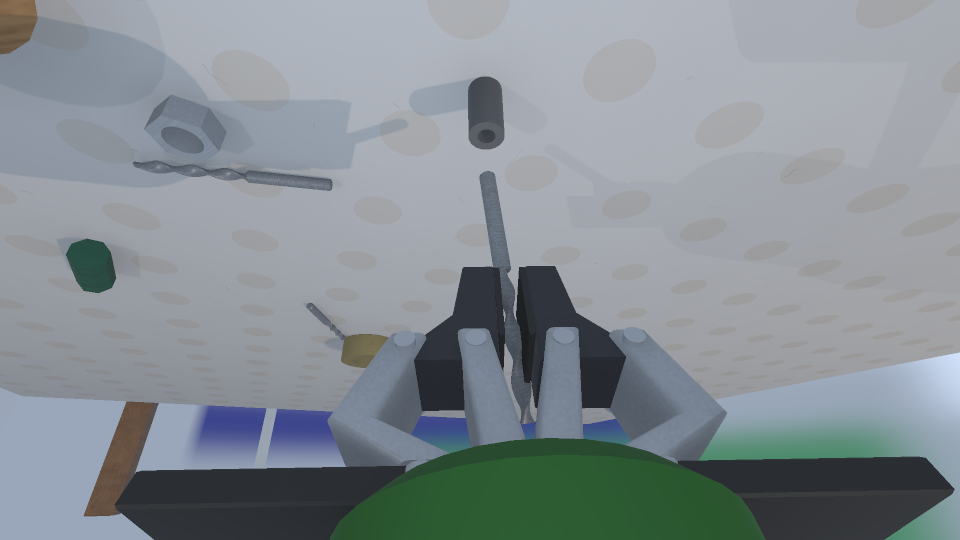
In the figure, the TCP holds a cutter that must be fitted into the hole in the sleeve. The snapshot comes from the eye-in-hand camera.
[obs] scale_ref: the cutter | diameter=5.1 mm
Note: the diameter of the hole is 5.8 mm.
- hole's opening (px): (486, 136)
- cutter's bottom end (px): (486, 175)
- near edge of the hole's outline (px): (486, 129)
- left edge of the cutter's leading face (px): (480, 175)
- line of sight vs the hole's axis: 44°
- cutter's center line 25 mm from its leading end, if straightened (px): (489, 241)
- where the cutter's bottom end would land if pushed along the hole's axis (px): (486, 151)

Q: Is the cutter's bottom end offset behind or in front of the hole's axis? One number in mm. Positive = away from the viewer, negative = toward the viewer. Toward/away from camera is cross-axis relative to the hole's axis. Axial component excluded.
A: 7

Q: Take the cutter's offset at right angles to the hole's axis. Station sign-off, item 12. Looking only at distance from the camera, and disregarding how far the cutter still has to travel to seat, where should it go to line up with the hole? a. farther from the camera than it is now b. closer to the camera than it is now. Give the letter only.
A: b

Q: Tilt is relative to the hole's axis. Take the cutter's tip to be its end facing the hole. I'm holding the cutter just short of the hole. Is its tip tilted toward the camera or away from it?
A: Toward the camera.

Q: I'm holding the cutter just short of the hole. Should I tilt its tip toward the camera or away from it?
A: Away from the camera.

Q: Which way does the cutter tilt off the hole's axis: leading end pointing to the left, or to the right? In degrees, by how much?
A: left, 6°
